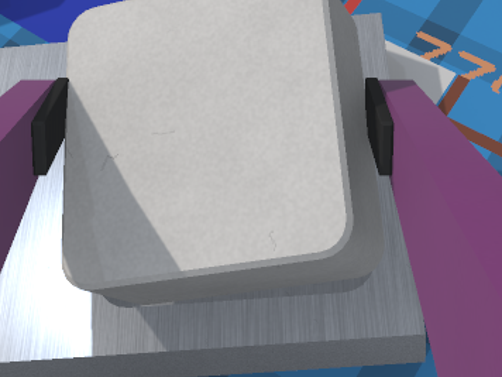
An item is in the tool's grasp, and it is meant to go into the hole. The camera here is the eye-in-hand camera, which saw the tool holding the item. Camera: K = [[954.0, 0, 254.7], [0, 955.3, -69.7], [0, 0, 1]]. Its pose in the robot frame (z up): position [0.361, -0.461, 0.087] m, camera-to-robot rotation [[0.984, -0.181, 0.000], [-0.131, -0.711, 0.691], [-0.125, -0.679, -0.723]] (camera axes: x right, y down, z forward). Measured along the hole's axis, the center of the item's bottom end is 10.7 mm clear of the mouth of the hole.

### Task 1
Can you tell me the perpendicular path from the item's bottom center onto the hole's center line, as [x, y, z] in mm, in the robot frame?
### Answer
[-2.7, 2.5, 0.0]
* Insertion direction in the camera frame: [0.12, 0.68, 0.72]
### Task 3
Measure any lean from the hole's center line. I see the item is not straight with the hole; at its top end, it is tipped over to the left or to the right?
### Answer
It is tipped to the left.
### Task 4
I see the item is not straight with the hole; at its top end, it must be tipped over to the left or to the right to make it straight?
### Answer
It must be tipped to the right.
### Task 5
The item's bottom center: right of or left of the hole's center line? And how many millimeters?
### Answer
2.4 mm right
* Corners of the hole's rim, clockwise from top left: (117, 75), (352, 54), (378, 290), (95, 310)
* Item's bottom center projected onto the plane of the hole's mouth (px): (249, 180)
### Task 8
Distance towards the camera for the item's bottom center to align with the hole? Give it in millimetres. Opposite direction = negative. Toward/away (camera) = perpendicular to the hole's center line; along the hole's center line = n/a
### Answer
-2.8
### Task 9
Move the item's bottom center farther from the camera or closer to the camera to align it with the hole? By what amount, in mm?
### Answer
2.8 mm farther
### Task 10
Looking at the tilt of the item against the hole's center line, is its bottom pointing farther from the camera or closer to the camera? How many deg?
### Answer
11° farther
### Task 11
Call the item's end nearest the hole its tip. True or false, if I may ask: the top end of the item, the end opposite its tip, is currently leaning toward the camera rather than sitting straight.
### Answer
True
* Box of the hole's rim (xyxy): [95, 54, 378, 310]
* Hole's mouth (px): (234, 171)
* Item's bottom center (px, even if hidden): (241, 152)
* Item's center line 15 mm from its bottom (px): (211, 130)
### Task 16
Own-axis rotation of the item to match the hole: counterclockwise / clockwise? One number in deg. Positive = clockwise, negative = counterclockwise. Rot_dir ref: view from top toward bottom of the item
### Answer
-1
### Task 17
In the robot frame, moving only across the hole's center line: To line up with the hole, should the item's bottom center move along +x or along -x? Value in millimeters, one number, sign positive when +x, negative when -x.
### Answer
-2.7
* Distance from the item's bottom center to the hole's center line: 3.7 mm
